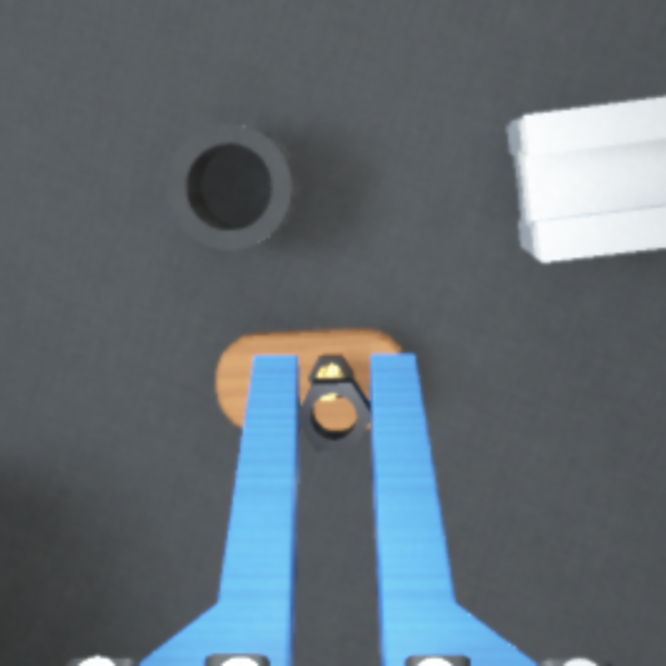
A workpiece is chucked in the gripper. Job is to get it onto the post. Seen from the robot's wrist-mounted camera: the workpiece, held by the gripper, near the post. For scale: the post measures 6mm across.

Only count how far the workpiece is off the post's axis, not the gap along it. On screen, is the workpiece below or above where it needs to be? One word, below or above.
above

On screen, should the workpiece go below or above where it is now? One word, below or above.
below

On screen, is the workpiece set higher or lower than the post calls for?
higher

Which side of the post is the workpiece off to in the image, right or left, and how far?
Right, 8.2 mm
